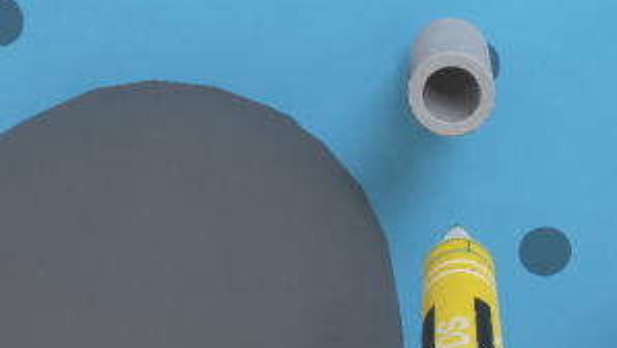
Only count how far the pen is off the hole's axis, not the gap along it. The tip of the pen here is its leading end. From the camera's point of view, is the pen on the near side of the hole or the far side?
The far side.

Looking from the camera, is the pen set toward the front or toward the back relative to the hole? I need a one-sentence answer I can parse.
It is set toward the back.

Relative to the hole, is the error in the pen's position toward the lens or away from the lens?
Away from the lens
